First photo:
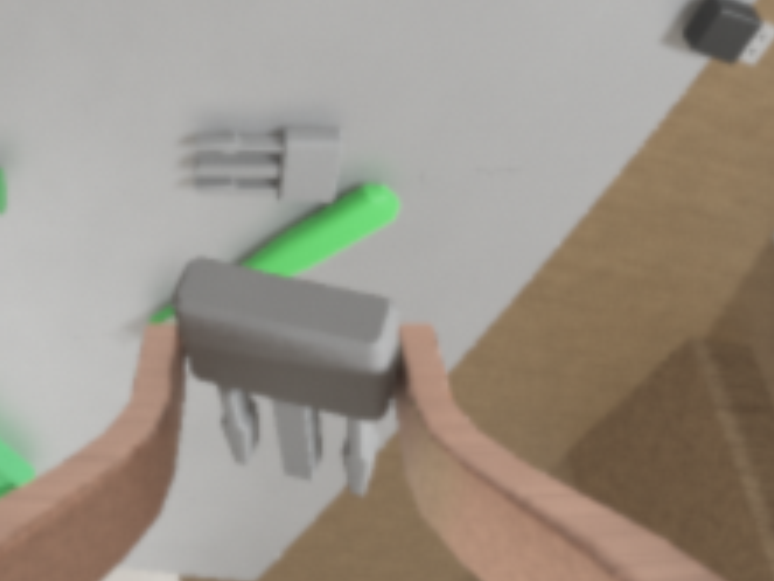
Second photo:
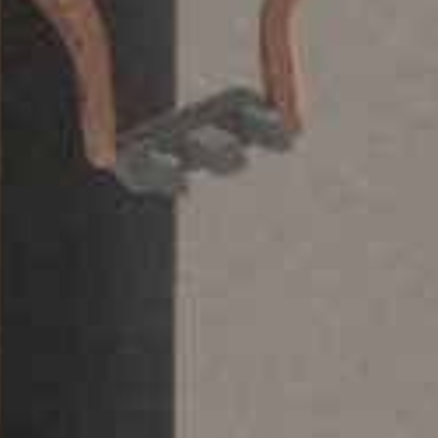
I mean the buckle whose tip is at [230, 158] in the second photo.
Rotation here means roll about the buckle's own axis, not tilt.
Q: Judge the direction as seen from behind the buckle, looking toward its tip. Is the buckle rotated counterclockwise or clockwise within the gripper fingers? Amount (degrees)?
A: Clockwise, 18 degrees

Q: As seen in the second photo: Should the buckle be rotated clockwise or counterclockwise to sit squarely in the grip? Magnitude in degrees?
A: Clockwise, 18 degrees

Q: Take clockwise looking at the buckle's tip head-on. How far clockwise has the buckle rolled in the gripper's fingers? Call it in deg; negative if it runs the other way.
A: -18
